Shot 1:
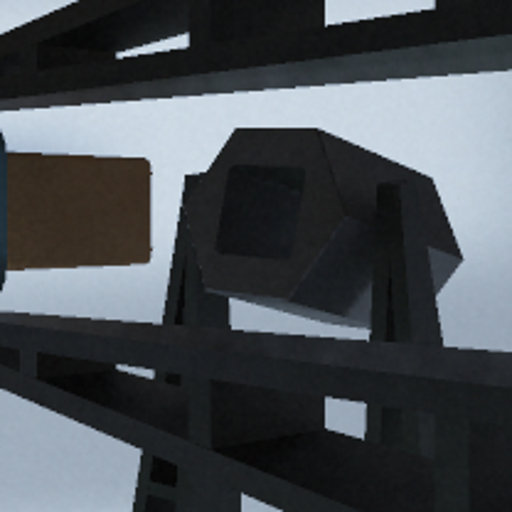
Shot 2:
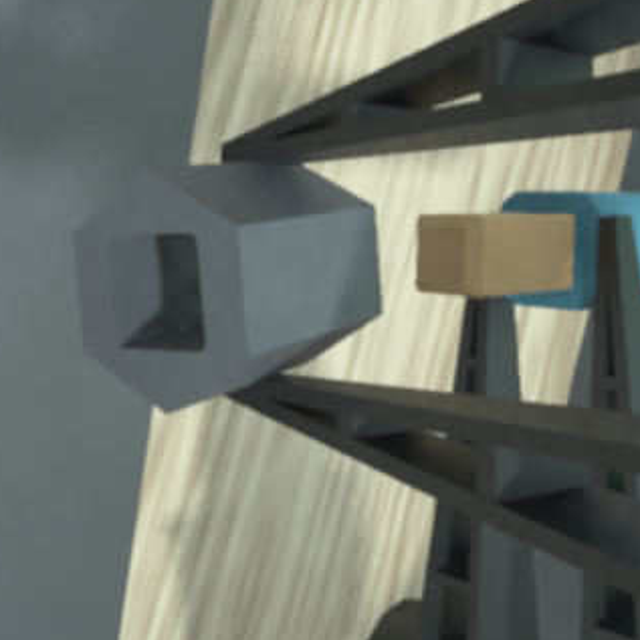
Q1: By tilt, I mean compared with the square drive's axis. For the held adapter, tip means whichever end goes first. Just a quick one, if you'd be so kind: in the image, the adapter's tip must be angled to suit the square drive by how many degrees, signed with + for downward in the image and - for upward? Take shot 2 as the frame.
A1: +5°
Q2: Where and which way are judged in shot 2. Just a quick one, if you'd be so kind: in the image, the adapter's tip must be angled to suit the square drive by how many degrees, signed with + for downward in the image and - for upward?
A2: +5°
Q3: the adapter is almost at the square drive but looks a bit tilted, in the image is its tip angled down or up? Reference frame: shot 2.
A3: its tip is angled up.
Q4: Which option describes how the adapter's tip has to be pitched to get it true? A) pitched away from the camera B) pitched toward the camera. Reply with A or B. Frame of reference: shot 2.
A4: B
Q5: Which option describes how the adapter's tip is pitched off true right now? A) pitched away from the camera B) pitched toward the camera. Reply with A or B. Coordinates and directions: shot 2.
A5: A
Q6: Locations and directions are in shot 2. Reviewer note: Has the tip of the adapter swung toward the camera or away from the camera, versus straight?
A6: The tip has swung 12° away from the camera.
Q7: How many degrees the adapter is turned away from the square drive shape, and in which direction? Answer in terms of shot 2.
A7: 3° counterclockwise
